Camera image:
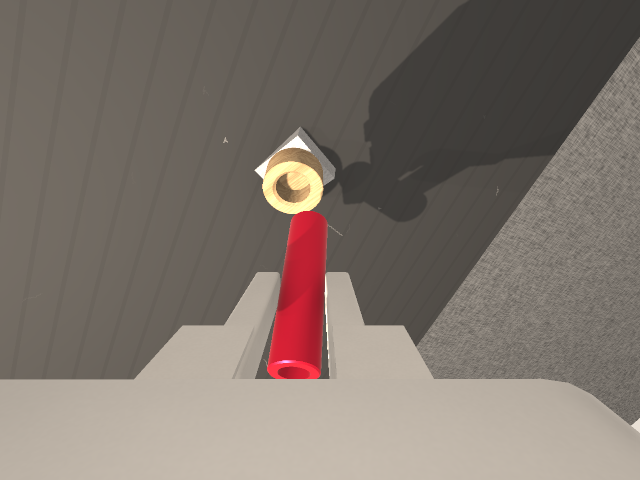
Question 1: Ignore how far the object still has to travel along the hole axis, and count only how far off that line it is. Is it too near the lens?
Yes

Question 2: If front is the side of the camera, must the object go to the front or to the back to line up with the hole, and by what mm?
To the back, 3 mm.

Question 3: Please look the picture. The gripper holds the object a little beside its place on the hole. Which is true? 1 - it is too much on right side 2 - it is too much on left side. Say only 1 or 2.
1

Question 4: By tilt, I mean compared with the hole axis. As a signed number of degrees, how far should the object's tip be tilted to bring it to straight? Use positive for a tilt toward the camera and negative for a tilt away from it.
-7°

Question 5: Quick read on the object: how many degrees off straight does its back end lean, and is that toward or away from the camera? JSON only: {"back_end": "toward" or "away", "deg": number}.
{"back_end": "away", "deg": 7}

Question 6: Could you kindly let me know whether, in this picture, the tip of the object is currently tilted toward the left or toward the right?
The tip is tilted toward the right.
